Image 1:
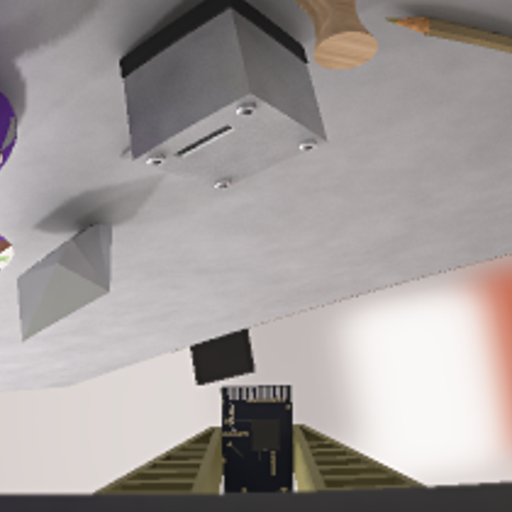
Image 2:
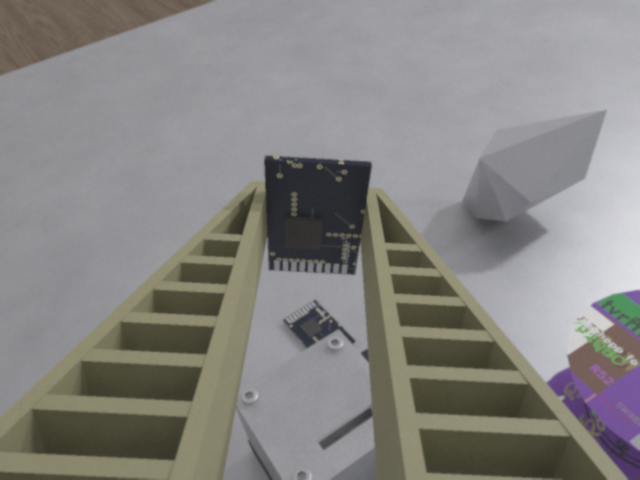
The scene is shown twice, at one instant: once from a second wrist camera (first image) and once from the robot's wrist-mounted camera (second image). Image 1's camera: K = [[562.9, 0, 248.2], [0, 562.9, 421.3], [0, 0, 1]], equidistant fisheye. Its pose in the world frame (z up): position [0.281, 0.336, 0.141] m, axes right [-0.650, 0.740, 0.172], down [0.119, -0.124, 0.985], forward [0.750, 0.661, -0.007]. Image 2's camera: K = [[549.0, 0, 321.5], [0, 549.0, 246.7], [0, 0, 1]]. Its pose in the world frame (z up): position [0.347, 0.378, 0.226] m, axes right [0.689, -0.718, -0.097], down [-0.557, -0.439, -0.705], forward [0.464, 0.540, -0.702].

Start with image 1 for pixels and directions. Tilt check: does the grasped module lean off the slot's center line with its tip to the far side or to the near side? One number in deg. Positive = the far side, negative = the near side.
+4.4
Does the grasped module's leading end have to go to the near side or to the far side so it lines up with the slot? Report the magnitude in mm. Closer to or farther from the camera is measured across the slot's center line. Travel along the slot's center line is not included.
1.9 mm to the far side
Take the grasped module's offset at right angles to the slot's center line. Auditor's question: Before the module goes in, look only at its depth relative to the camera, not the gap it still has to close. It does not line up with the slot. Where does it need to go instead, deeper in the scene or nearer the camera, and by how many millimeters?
Deeper in the scene, 1.9 mm
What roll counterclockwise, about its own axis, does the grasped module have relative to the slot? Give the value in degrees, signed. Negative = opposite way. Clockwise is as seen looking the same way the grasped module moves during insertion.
-35.6
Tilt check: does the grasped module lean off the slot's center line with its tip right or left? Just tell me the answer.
Right
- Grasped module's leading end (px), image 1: (256, 386)
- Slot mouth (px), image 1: (203, 142)
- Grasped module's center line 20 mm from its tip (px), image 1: (257, 453)
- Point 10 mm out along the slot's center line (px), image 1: (207, 167)
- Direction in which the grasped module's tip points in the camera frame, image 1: [-0.02, -1.00, 0.08]
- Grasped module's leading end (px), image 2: (312, 270)
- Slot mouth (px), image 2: (347, 427)
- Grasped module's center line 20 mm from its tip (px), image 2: (315, 212)
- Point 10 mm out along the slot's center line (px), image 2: (345, 412)
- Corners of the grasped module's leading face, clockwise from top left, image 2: (269, 265), (355, 270), (355, 275), (268, 270)
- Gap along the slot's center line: 83.1 mm
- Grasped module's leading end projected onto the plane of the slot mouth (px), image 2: (338, 432)
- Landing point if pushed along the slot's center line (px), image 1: (211, 137)
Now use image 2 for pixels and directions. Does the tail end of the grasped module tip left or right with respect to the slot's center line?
Right
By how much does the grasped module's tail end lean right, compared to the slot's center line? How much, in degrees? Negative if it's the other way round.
+7.7
